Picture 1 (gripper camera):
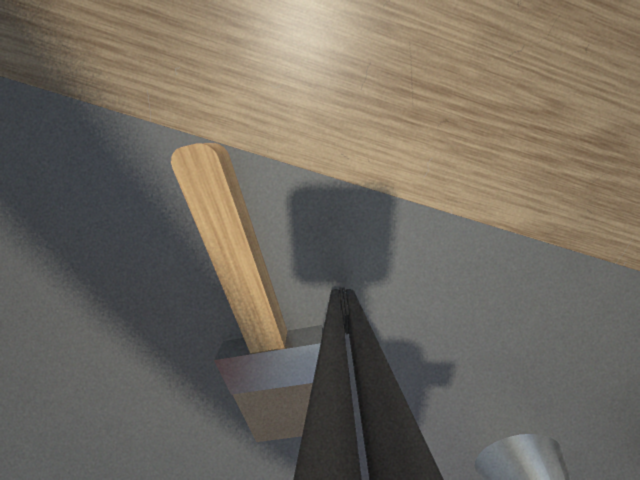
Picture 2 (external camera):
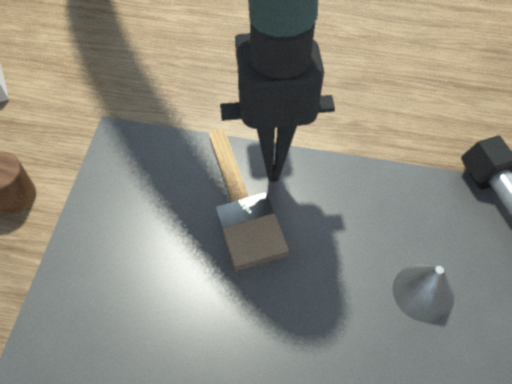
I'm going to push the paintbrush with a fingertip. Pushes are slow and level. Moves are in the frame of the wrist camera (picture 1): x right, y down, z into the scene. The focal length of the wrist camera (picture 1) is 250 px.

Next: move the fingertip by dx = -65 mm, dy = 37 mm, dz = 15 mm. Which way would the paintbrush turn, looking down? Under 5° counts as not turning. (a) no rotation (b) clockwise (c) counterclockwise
c
